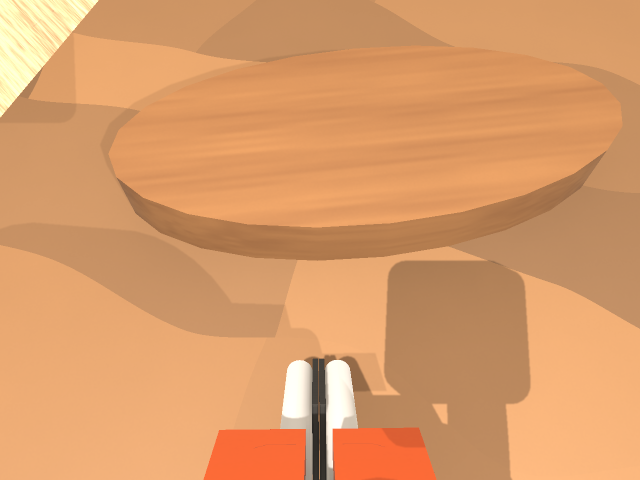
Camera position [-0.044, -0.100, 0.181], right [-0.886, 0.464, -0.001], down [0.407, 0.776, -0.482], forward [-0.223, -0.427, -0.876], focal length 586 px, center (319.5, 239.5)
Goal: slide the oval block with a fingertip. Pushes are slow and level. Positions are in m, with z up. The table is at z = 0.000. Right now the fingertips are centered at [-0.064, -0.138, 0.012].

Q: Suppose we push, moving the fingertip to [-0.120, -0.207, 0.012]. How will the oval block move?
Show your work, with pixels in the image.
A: The push goes from [318, 392] to [368, 149].
In the image, it goes mostly up.
The center of mass is at [368, 148].
The push's line passes through the center of mass.
Pushing up, through the center of mass, slides it with almost no turn.
Answer: It slides along with almost no turn.

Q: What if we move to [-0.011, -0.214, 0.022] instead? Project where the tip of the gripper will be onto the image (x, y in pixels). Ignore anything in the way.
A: [54, 245]

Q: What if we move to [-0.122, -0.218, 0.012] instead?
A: [359, 125]
